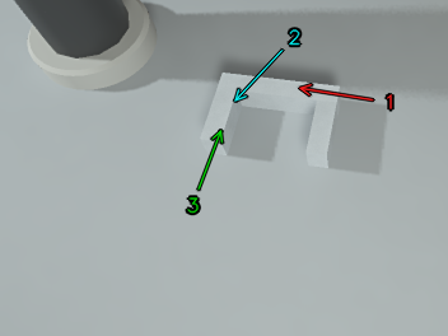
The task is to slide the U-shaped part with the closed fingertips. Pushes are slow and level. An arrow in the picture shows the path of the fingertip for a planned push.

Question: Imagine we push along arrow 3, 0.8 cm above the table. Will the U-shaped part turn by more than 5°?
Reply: Yes
